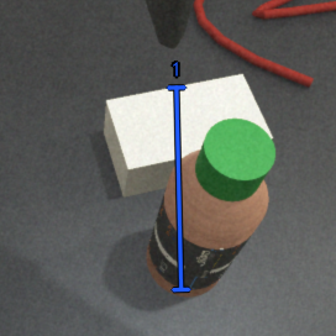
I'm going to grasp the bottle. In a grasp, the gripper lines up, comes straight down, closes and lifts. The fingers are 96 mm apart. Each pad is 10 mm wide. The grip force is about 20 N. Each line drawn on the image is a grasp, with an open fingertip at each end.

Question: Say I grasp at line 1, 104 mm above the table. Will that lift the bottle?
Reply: No.
